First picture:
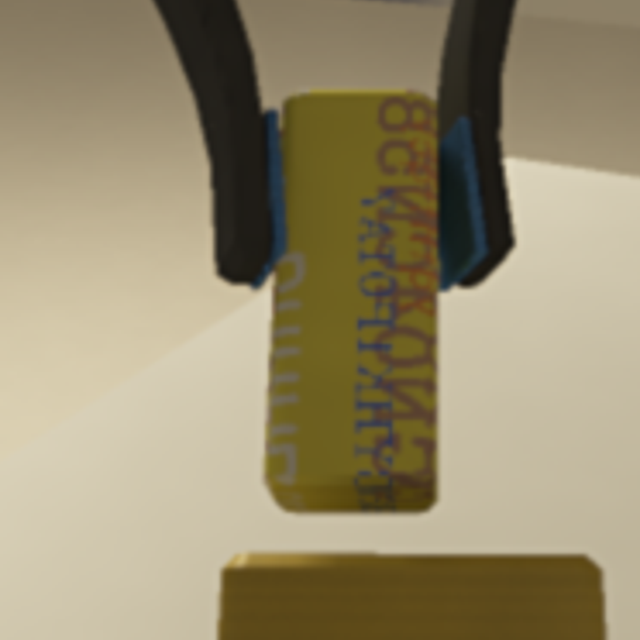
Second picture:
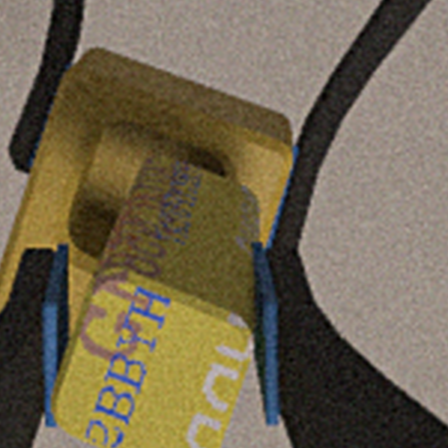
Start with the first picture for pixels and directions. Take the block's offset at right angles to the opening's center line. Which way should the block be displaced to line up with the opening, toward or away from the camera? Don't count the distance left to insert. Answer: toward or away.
away
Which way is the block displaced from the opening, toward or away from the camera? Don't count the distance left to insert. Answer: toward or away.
toward
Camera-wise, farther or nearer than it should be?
Nearer
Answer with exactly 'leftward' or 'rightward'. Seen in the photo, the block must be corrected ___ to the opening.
rightward
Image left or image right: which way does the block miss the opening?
Image left
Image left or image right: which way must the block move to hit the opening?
Image right
